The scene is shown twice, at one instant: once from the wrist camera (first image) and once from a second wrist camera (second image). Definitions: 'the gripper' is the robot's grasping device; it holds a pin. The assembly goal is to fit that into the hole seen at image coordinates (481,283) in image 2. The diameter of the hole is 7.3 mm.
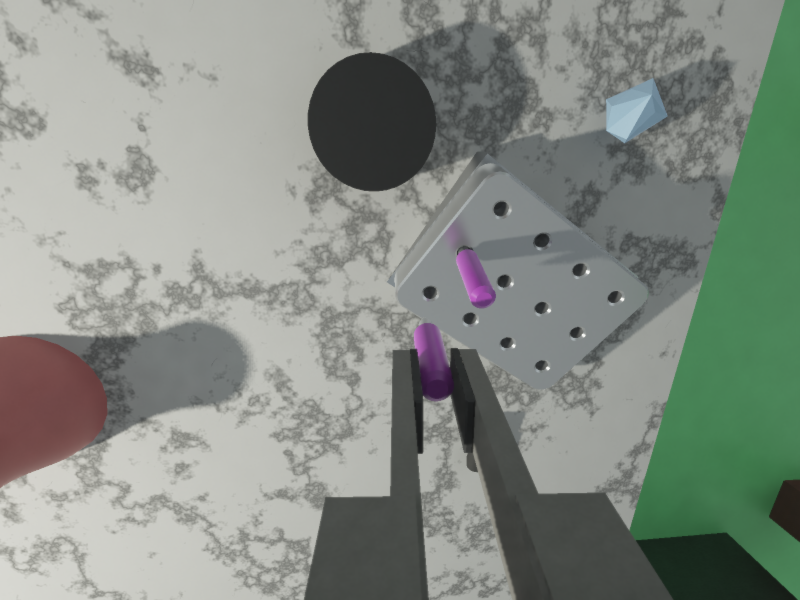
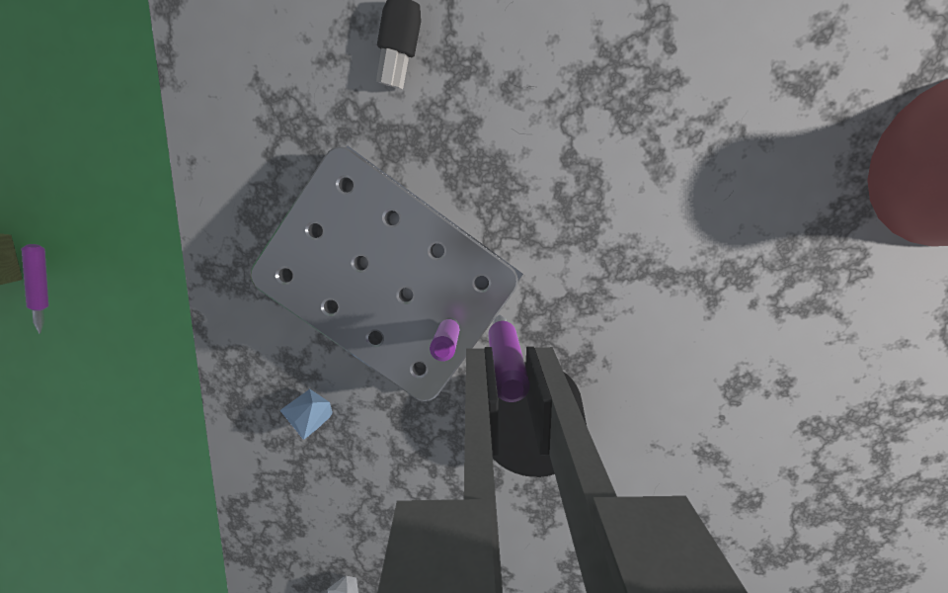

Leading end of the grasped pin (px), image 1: (424, 317)
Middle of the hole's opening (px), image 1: (430, 293)
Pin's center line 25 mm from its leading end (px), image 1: (428, 341)
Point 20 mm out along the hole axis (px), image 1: (434, 313)
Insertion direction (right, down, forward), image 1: [-0.03, -0.47, 0.88]
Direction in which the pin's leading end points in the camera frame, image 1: [-0.01, -0.30, 0.95]
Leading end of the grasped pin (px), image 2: (498, 315)
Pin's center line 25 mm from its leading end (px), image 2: (503, 339)
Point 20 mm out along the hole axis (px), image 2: (482, 287)
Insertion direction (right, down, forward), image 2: [0.01, -0.12, 0.99]
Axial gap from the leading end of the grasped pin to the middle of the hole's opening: 40.3 mm
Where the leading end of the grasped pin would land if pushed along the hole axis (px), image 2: (495, 302)
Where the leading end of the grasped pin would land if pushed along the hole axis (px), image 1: (417, 277)
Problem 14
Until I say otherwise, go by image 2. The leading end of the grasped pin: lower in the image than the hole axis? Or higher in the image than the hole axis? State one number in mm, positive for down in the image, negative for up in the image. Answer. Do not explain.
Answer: 9.5
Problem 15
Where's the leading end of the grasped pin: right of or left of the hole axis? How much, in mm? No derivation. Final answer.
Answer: 6.8 mm right
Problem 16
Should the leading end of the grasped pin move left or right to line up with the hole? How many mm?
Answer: 6.8 mm left
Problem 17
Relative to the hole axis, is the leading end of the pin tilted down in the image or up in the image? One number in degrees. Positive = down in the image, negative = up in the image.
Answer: -10.6
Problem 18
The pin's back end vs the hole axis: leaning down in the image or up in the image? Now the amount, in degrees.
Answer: 10.6° down
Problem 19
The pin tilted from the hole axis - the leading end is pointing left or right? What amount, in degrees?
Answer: 1.1° left
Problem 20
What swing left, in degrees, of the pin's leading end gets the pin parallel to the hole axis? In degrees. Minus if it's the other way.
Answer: -1.1
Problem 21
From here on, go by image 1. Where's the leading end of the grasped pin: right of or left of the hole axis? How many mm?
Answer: 4.9 mm left
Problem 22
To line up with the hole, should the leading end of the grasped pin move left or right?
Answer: Right
